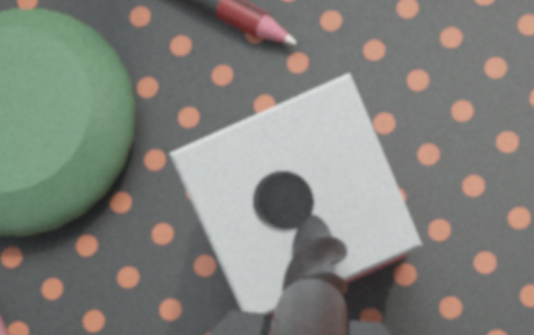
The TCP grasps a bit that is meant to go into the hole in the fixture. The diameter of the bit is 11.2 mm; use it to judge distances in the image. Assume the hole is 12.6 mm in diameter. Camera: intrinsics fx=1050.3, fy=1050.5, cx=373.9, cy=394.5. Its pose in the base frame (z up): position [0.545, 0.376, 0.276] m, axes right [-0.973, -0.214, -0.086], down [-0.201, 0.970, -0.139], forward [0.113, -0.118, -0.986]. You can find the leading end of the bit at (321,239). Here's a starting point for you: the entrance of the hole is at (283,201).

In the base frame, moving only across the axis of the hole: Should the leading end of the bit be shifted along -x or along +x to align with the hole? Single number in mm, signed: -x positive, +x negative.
-8.7
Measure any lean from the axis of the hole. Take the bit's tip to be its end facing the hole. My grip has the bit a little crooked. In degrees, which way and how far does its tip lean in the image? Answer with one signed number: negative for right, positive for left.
-2.0°
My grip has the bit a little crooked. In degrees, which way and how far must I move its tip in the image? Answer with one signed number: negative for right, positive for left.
2.0°
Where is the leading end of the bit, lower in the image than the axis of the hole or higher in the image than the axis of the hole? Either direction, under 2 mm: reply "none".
lower
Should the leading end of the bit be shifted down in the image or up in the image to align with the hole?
up
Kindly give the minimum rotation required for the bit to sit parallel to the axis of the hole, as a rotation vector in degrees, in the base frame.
[10, 0, 2]
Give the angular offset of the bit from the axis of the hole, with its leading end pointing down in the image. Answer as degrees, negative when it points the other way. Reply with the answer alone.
-9.8
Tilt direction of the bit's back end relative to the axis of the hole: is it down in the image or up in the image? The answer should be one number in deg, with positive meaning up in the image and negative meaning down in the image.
-9.8
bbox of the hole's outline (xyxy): [252, 170, 314, 233]
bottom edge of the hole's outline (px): (283,233)
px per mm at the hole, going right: 4.9
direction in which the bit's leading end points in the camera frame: [-0.02, -0.35, 0.94]
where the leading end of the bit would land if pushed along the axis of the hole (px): (321,239)
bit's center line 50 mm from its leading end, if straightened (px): (322,251)
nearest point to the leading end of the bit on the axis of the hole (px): (283,201)
